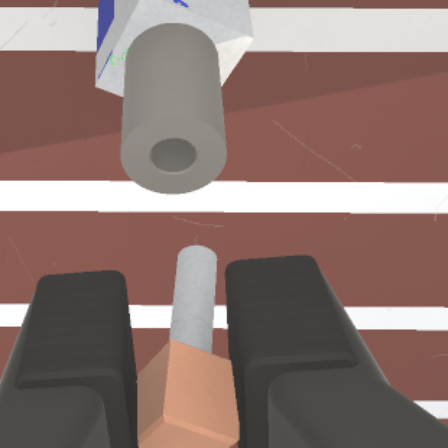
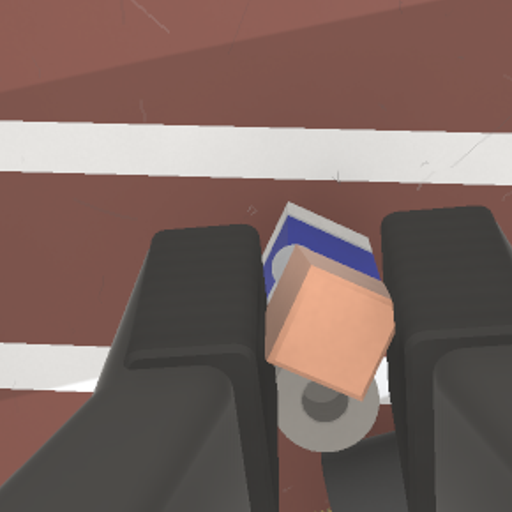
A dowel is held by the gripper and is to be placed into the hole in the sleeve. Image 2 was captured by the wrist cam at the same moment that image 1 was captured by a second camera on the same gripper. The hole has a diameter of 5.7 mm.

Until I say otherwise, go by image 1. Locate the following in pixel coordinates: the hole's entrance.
(173, 156)

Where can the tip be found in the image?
(197, 254)

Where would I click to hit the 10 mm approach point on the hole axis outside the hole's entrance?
(174, 215)

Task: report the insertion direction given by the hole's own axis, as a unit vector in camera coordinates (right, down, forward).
[0.05, -0.74, 0.67]

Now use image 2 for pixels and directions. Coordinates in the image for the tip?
(293, 266)

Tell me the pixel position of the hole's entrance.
(325, 400)

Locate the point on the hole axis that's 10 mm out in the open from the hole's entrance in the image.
(331, 432)

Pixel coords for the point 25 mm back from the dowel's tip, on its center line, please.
(330, 323)

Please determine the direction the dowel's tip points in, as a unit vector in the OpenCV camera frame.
[-0.07, -0.11, 0.99]

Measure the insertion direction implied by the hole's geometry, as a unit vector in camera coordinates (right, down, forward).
[0.02, -0.12, 0.99]

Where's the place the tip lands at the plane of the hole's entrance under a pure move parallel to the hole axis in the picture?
(293, 263)

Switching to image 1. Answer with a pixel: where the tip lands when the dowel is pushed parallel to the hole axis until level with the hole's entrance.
(197, 247)

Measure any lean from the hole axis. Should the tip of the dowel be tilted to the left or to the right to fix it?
The tip should be tilted to the left.

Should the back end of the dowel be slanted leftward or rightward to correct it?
It should be slanted rightward.

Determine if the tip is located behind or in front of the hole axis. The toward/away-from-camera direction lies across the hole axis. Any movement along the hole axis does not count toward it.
Behind

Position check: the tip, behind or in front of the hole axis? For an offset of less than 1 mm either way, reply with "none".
Behind

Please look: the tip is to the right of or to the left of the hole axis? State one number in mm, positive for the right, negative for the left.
2.8

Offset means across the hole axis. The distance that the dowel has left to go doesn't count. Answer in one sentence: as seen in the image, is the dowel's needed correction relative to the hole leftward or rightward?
Its needed correction is leftward.
